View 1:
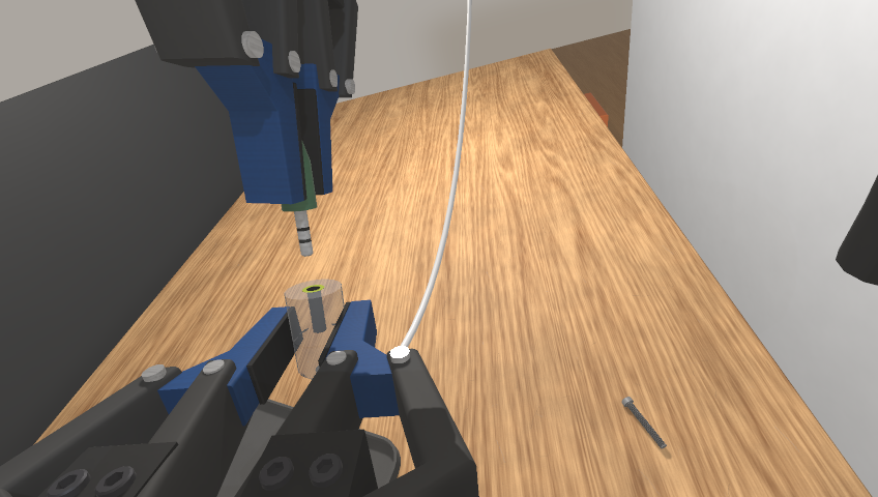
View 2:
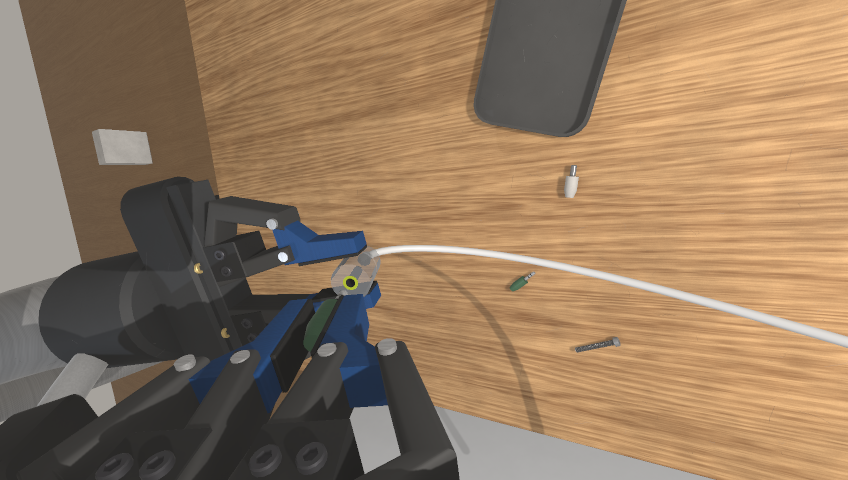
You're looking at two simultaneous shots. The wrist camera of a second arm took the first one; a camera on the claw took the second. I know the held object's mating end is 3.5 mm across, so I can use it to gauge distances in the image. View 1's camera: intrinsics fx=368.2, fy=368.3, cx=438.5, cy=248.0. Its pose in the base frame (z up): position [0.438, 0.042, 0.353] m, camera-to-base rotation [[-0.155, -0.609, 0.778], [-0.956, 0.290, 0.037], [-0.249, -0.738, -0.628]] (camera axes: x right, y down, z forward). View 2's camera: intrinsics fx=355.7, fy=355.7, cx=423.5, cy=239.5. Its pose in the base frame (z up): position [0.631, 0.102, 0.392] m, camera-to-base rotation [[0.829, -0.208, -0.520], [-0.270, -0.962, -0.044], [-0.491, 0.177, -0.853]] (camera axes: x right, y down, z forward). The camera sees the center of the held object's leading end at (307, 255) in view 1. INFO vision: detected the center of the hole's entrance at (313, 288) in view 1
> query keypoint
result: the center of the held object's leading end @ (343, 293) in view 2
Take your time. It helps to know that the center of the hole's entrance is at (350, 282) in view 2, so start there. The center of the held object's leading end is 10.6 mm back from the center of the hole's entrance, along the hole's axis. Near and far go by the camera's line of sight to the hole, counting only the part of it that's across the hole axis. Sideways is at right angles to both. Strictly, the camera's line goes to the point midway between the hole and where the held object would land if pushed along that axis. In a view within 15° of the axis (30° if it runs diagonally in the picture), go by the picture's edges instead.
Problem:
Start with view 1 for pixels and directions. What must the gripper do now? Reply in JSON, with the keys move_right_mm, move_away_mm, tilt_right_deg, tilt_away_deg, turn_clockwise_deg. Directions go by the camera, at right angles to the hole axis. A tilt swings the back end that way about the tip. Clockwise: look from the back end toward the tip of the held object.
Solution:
{"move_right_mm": 0.2, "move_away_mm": -0.1, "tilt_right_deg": 0, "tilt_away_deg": 0, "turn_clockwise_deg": 0}
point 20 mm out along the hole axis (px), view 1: (303, 224)
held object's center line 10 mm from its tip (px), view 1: (302, 222)
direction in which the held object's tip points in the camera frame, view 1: [0.06, 0.96, 0.26]
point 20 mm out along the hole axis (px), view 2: (337, 305)
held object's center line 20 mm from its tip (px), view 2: (328, 319)
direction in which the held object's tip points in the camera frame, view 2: [0.05, -0.30, 0.95]
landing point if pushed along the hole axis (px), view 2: (350, 282)
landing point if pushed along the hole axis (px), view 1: (312, 288)
